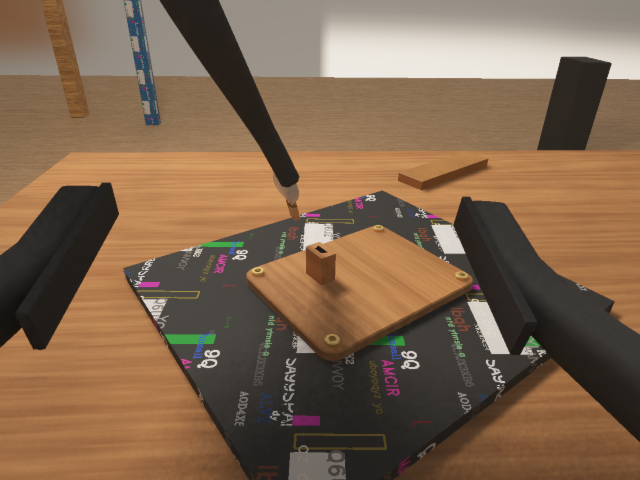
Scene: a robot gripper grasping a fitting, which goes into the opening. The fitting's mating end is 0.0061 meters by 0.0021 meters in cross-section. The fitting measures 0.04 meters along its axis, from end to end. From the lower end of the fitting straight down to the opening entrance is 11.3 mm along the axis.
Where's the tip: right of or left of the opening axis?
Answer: Left
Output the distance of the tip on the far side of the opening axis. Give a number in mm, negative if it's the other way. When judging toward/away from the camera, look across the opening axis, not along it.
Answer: 9
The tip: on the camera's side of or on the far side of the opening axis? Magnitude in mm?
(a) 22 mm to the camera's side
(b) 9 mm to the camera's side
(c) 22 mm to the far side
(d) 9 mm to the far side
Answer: d
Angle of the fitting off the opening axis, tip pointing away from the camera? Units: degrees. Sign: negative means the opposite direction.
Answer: 16
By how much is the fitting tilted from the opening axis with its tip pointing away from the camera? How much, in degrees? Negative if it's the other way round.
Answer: 16
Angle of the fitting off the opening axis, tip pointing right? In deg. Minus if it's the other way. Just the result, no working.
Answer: 11
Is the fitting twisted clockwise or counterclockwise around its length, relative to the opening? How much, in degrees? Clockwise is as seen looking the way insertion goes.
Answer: Can't tell exactly from this view: somewhere between 11° clockwise and 21° counterclockwise. A closer look or another angle would help.
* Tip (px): (295, 217)
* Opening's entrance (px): (320, 249)
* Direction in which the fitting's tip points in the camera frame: [0.16, 0.69, 0.70]
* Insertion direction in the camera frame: [-0.02, 0.87, 0.49]
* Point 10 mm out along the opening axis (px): (321, 229)
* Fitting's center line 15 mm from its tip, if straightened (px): (294, 184)
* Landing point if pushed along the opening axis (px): (295, 239)
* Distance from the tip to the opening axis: 14 mm
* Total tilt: 19°
